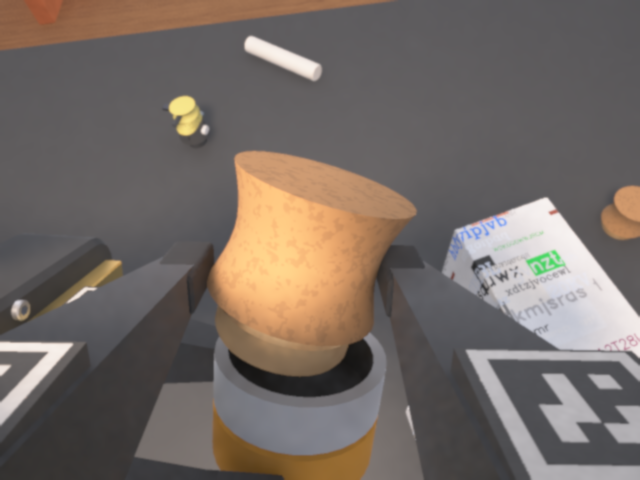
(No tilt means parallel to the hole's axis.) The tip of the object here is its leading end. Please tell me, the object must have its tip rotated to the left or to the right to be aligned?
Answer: To the right.
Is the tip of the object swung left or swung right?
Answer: It's swung left.
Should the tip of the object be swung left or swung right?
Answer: It should be swung right.
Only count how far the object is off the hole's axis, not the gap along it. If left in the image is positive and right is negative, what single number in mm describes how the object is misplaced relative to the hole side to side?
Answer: +4.5 mm
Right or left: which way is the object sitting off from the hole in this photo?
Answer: left
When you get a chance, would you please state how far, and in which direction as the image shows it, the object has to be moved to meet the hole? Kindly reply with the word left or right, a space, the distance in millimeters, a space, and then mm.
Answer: right 4.5 mm
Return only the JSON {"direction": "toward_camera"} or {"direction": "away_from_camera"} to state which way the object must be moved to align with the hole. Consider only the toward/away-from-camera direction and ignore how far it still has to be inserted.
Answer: {"direction": "toward_camera"}
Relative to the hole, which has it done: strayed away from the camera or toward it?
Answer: away
